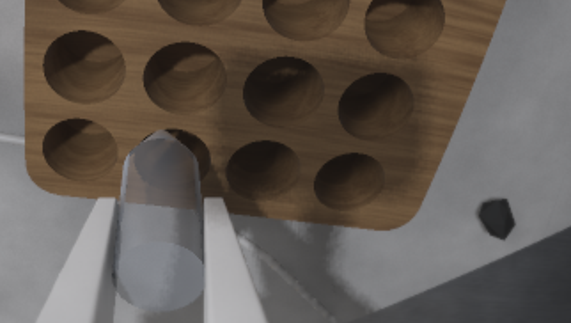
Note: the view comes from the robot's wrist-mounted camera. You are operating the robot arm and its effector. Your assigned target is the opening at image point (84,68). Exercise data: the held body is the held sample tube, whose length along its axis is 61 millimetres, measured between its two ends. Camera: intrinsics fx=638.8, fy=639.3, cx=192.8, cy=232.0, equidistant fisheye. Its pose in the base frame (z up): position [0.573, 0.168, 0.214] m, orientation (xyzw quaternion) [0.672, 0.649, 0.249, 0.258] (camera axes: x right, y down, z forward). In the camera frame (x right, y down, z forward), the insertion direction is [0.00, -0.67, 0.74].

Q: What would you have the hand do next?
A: Tilt the held sample tube's tail end 4° away from the camera, pivoting on its tip. Move the held sample tube 25.4 mm left and 17.5 mm towards the camera. Then push it straight in.

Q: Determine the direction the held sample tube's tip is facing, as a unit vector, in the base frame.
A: [0.06, -0.03, -1.00]

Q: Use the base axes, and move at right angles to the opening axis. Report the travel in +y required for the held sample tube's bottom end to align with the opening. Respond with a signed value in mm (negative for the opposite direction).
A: -20.3

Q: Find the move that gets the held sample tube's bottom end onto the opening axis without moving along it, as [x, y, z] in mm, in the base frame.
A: [-23.2, -20.3, 0.0]

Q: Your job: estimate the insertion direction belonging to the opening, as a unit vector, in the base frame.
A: [0.00, 0.00, -1.00]

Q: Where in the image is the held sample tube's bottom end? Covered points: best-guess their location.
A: (161, 137)

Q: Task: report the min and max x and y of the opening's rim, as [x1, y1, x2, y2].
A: [43, 30, 125, 104]

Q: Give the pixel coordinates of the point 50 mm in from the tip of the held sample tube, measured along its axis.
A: (159, 246)

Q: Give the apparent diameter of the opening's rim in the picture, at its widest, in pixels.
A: 83 px

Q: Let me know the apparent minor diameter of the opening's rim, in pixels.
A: 73 px

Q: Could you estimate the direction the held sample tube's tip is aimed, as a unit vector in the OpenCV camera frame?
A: [-0.03, -0.62, 0.78]

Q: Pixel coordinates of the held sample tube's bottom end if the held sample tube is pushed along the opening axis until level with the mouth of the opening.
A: (161, 134)
